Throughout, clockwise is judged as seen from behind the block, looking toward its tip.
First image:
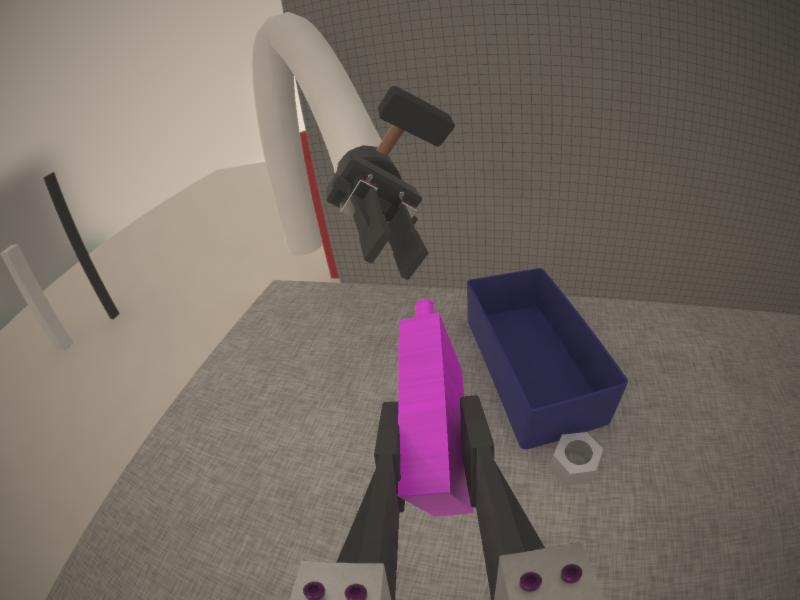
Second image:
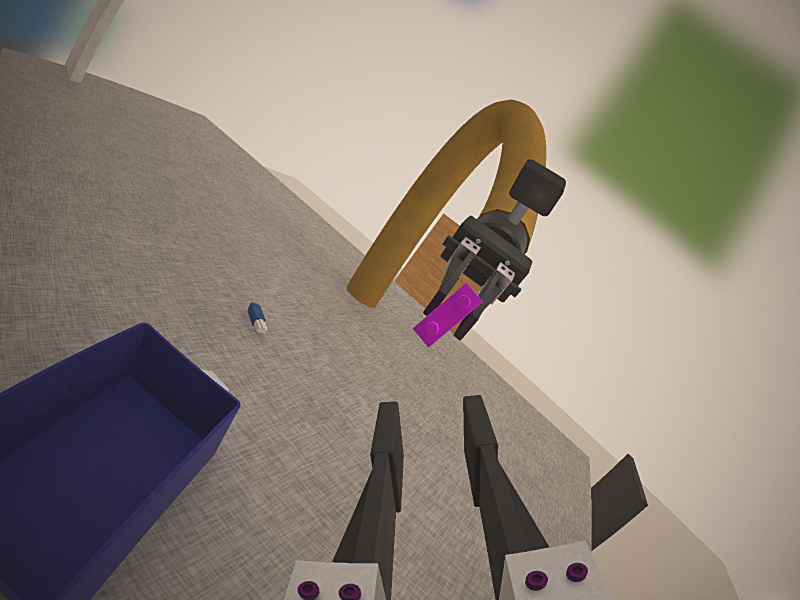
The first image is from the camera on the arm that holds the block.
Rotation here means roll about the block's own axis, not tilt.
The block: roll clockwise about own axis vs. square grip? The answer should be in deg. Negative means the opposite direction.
-13
